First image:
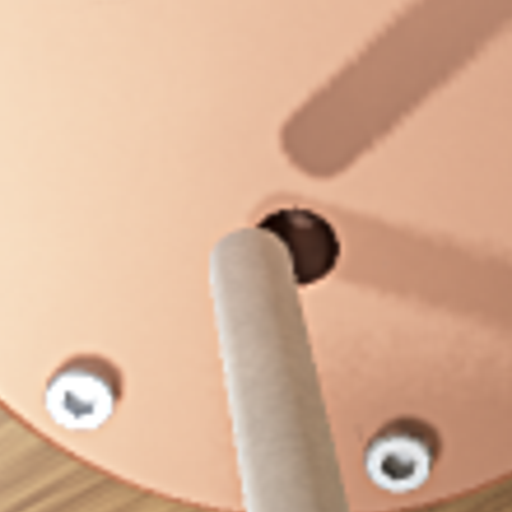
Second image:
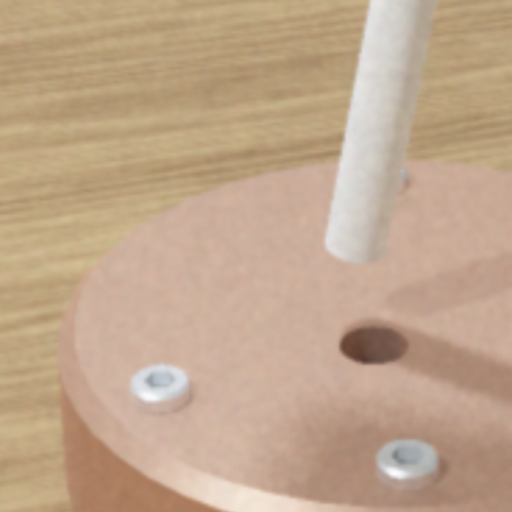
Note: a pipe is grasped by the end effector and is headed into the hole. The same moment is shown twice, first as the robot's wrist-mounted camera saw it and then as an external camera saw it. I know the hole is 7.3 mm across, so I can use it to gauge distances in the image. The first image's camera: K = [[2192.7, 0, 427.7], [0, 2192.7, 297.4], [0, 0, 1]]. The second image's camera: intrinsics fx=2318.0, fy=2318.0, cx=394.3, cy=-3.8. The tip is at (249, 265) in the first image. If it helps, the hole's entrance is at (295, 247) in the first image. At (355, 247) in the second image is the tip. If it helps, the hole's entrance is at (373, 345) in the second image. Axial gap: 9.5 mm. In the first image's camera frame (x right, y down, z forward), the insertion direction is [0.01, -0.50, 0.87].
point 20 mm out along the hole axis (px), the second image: (374, 178)
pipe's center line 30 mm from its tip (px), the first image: (288, 462)
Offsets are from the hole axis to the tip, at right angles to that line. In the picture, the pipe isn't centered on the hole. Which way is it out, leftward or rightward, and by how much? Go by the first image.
Leftward, 3 mm
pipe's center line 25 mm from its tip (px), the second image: (397, 34)
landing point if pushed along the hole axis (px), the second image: (355, 323)
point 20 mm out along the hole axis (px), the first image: (279, 375)
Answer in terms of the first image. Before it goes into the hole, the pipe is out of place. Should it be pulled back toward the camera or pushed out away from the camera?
Pushed out
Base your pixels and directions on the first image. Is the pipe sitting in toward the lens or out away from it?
in
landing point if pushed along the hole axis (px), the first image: (258, 209)
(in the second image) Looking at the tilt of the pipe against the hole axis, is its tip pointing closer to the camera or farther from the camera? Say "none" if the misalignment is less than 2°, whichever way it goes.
none
